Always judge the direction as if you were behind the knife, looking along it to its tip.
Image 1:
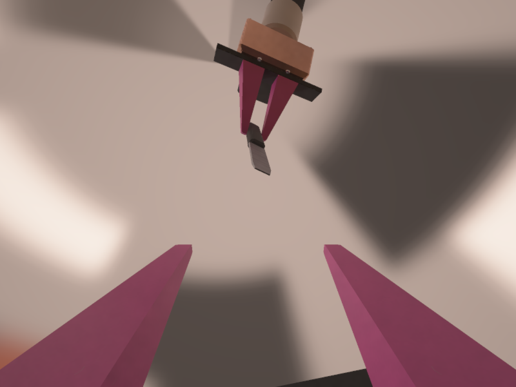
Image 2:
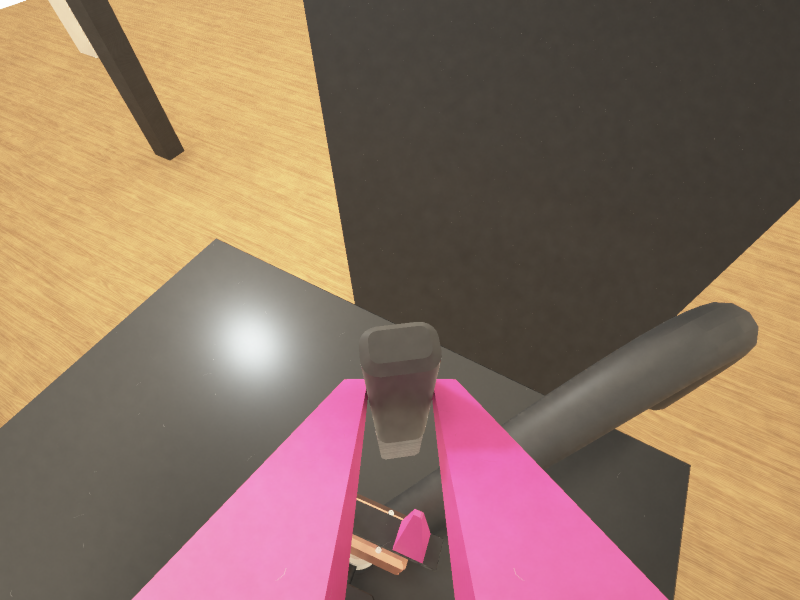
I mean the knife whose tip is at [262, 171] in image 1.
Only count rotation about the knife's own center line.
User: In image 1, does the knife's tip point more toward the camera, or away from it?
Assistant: Toward
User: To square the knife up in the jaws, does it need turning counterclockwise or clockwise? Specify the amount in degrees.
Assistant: 8° clockwise
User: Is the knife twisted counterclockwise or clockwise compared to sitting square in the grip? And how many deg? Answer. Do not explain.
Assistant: 8° counterclockwise
